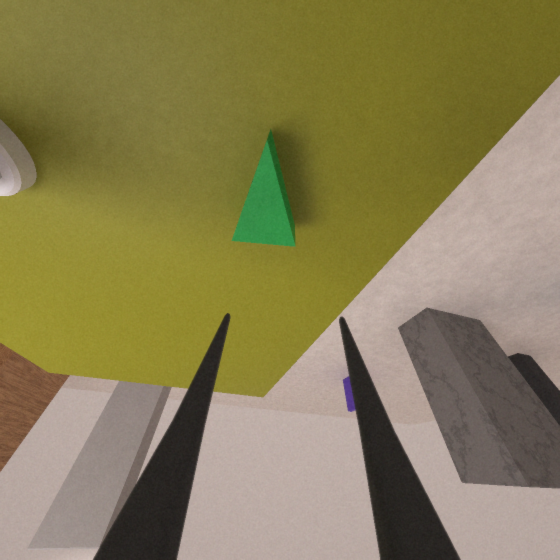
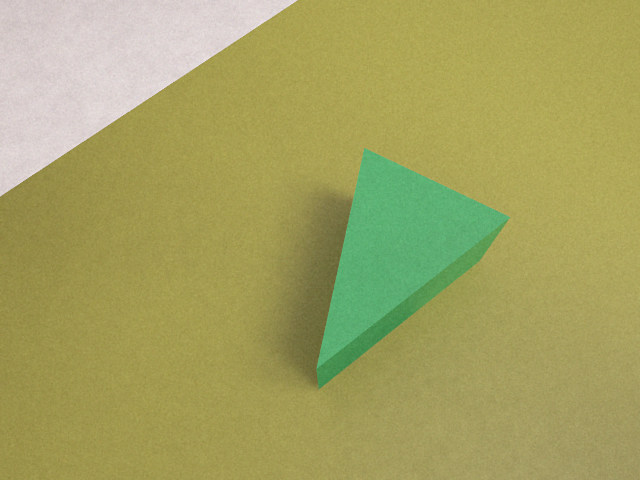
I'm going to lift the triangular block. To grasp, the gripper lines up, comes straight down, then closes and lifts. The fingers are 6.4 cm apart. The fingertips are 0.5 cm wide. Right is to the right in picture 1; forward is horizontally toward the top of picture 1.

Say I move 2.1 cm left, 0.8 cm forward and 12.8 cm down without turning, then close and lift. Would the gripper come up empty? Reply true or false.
false

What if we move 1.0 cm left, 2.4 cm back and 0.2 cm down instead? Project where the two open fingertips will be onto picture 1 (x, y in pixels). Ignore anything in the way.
[222, 331] and [315, 334]

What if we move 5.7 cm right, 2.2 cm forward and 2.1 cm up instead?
[342, 332] and [494, 336]
